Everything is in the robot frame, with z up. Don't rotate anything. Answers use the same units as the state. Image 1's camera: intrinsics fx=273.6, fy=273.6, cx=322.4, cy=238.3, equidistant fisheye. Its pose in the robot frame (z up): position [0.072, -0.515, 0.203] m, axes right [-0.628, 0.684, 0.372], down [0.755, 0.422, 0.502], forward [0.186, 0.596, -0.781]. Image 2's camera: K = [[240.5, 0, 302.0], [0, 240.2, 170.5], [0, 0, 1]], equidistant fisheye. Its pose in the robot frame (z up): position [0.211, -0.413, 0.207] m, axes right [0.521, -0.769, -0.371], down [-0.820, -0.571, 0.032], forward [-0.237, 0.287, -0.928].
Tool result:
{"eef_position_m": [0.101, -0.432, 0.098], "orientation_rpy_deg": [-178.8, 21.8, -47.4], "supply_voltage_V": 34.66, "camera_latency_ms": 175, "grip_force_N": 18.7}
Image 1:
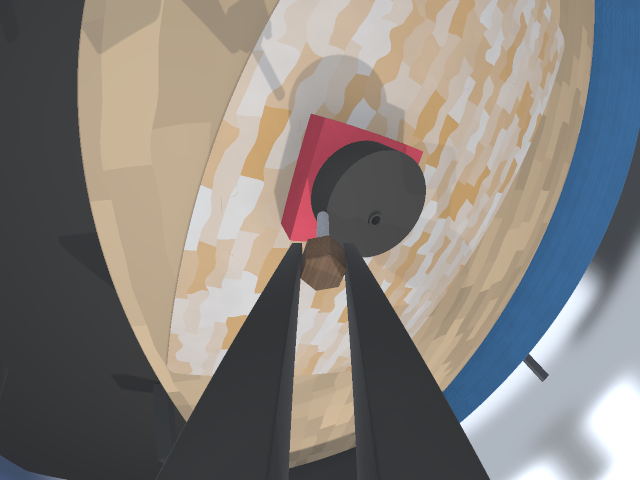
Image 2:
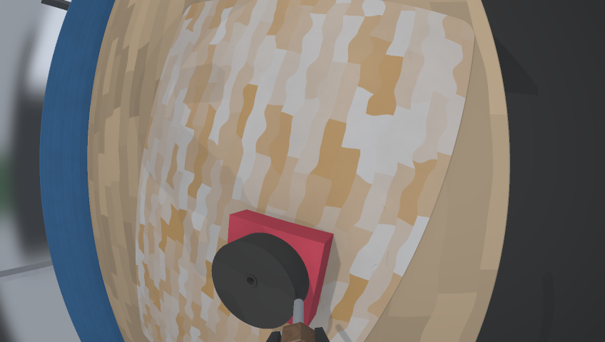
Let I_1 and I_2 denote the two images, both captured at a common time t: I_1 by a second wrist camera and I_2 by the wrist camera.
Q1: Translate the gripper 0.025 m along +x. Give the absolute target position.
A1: [0.126, -0.432, 0.098]

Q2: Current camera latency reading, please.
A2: 175 ms

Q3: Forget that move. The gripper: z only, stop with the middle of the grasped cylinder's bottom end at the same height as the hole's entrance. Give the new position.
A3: [0.101, -0.432, 0.094]
